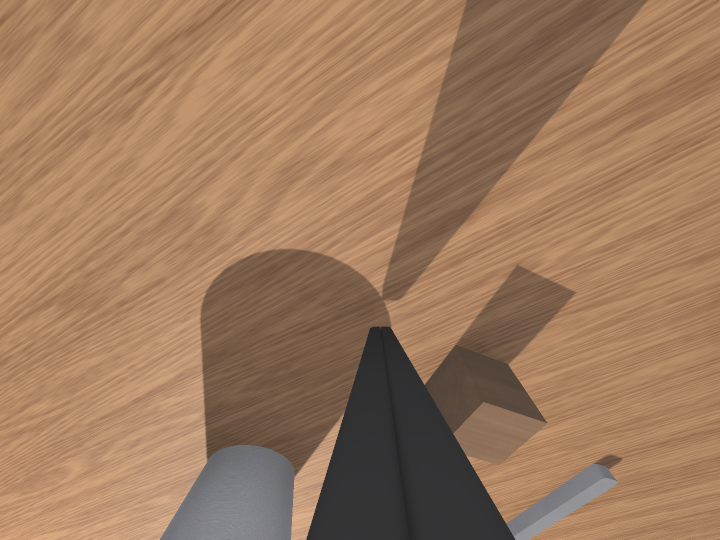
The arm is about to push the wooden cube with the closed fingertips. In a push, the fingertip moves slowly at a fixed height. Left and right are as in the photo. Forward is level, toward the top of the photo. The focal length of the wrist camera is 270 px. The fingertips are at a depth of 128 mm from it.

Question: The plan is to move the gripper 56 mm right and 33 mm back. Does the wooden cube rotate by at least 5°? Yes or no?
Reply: Yes

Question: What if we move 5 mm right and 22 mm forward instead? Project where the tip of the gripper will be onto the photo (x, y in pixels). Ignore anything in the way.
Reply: (394, 290)

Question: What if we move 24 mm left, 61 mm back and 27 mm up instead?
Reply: (329, 468)

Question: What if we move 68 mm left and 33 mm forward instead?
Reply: (220, 270)

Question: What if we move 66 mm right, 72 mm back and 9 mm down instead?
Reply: (480, 412)

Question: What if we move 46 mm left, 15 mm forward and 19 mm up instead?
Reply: (265, 333)

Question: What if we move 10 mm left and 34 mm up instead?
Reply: (359, 393)

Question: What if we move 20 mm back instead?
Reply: (378, 362)
